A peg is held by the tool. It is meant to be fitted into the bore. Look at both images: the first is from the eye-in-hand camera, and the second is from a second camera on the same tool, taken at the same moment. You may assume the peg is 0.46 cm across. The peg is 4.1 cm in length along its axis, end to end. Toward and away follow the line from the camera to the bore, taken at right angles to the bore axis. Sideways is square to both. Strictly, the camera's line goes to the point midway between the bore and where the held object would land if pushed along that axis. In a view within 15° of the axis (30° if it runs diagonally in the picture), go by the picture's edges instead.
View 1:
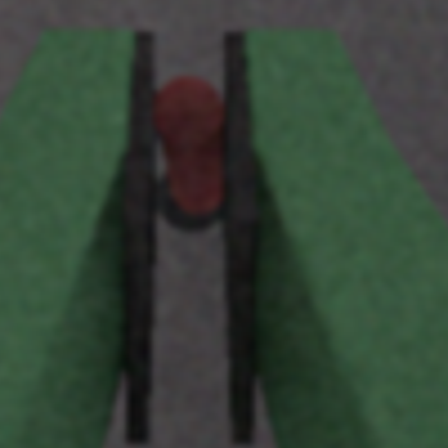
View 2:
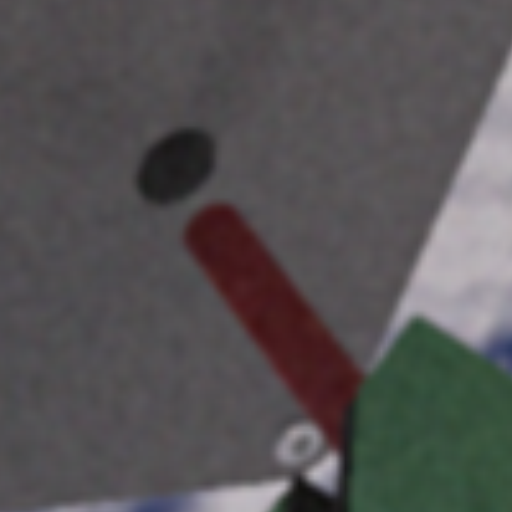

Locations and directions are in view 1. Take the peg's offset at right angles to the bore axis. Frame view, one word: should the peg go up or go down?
up
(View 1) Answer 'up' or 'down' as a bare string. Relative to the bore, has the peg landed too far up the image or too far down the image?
down
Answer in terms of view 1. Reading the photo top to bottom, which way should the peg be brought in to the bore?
Toward the top
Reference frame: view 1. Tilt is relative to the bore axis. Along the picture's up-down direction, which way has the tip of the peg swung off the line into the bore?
Upward
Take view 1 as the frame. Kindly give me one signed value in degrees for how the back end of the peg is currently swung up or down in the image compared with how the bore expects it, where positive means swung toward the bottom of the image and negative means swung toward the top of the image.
+8°
